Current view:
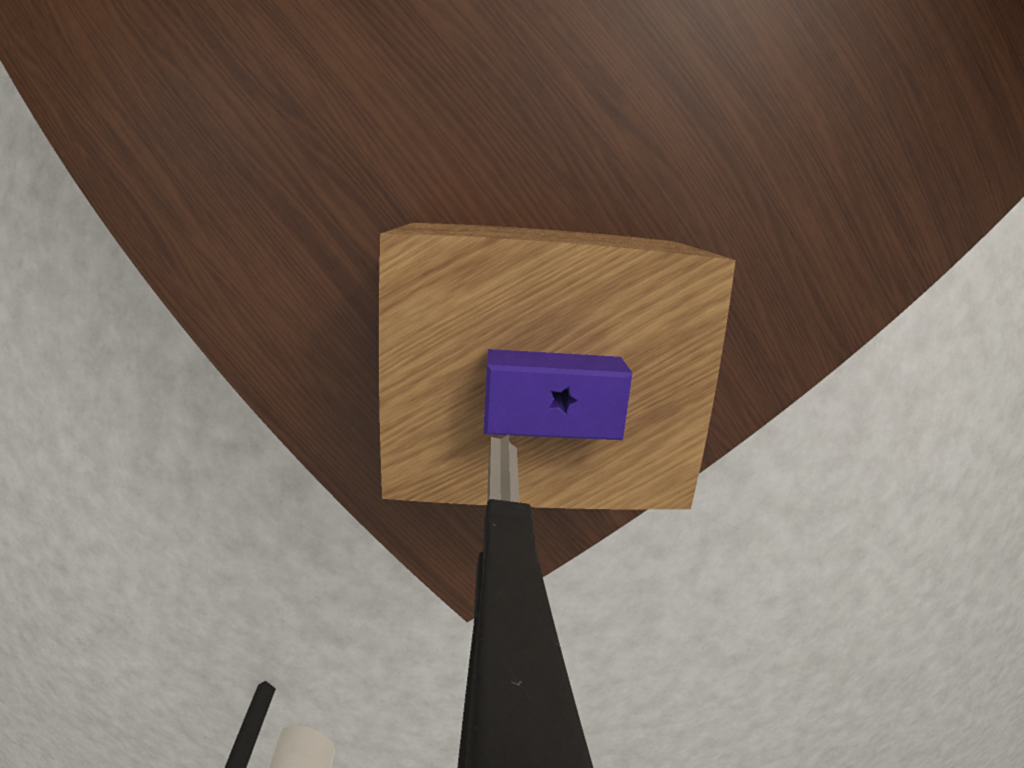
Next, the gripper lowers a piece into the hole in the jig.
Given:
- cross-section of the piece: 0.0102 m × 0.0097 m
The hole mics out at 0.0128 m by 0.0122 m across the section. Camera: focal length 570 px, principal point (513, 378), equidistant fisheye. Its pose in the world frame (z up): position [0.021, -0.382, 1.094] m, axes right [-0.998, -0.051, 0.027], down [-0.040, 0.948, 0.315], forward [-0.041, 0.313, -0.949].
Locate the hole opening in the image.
(562, 400)

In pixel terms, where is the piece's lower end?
(501, 445)

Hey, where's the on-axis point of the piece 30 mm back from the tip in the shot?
(502, 497)

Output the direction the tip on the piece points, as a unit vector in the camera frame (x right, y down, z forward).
[-0.02, -0.44, 0.90]

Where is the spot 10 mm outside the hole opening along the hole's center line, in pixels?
(565, 408)

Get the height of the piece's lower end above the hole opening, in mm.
45.4 mm

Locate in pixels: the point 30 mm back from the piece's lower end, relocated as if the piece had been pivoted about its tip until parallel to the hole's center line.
(502, 486)

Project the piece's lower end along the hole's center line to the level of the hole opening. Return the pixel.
(501, 401)

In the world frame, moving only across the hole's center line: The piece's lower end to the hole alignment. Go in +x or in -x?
-x

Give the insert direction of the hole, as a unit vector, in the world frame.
[0.00, 0.00, -1.00]

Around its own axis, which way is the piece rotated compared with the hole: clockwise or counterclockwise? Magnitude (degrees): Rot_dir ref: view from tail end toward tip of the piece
Clockwise, 5 degrees

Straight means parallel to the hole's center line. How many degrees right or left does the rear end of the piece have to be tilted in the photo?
2° right.

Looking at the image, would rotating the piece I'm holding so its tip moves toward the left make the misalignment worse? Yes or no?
No

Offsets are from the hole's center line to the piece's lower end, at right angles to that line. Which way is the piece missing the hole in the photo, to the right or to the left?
It's missing it to the left.

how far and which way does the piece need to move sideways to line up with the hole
26.4 mm right

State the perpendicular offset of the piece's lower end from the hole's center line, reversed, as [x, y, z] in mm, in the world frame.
[-26.6, -1.5, 0.0]

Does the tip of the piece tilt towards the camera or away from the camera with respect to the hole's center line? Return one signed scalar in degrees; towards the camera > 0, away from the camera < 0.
7

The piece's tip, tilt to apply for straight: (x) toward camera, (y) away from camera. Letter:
y

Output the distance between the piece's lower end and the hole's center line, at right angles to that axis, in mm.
26.7 mm

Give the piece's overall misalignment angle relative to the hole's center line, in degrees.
8 degrees
